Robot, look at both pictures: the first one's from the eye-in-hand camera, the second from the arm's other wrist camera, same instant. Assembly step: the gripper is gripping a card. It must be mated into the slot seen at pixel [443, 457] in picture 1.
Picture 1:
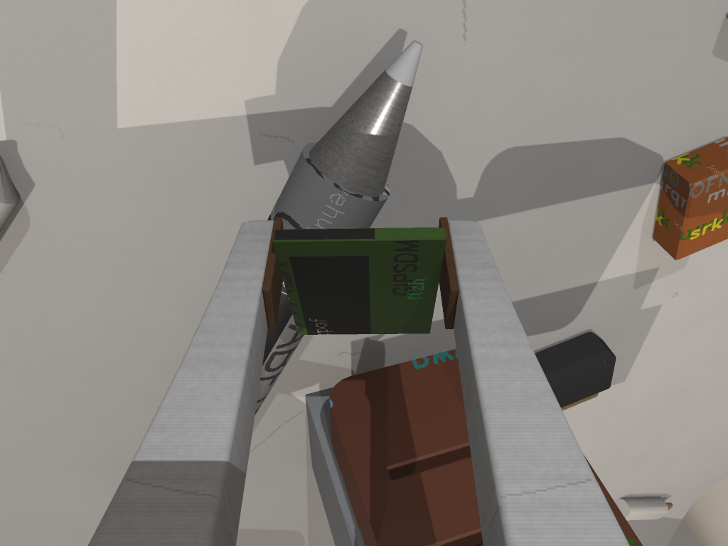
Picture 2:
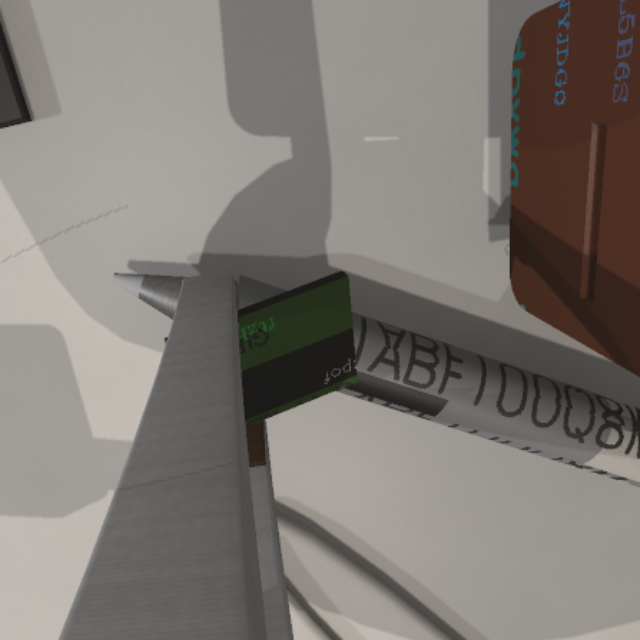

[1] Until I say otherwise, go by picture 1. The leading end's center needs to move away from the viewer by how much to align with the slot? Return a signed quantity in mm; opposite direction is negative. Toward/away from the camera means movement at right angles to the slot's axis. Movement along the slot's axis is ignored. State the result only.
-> -3.9

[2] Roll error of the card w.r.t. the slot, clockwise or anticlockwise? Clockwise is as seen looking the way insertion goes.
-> clockwise

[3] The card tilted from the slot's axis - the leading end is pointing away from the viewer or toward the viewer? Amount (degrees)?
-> away, 17°

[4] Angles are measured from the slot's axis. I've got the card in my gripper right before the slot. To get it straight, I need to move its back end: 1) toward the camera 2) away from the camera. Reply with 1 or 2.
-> 2
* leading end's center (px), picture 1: (363, 329)
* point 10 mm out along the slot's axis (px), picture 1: (448, 431)
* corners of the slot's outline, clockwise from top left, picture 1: (387, 468), (492, 437), (497, 446), (392, 478)
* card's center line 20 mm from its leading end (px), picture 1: (361, 276)
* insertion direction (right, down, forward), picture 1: [-0.01, 0.73, 0.69]
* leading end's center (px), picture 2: (351, 329)
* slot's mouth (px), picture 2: (592, 218)
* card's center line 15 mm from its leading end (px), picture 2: (274, 359)
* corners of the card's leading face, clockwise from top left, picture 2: (343, 269), (349, 275), (358, 381), (352, 375)
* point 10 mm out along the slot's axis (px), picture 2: (520, 231)
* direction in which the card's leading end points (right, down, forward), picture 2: [0.92, -0.37, 0.10]
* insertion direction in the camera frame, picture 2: [0.98, -0.16, -0.11]
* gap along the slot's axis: 34.0 mm
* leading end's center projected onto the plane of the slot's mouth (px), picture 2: (548, 296)
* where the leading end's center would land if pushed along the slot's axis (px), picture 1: (362, 432)
